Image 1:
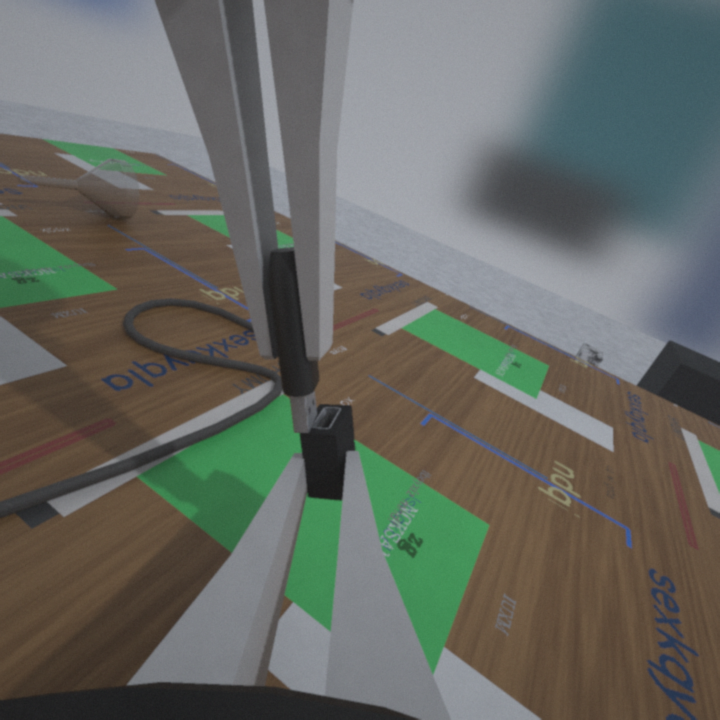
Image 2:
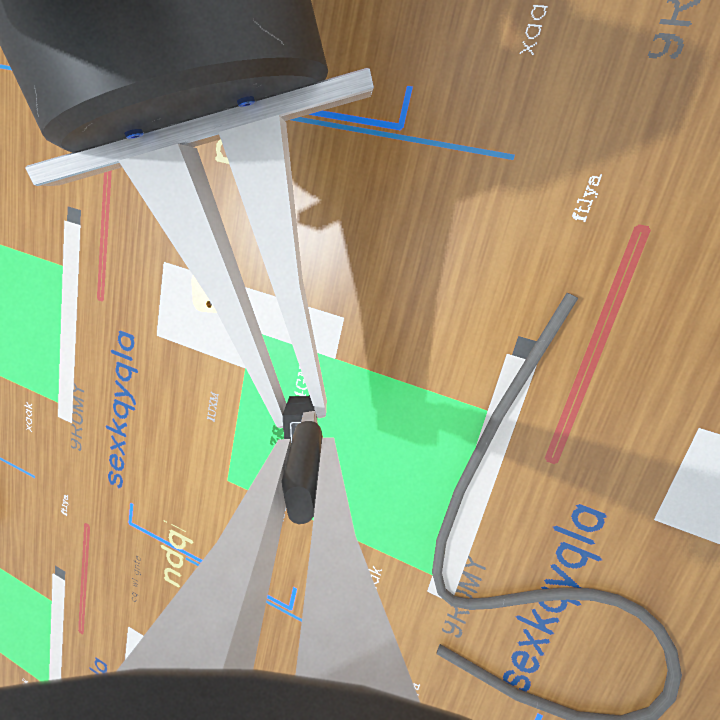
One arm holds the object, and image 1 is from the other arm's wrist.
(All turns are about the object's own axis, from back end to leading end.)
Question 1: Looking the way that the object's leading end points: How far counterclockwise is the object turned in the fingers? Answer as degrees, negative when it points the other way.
7
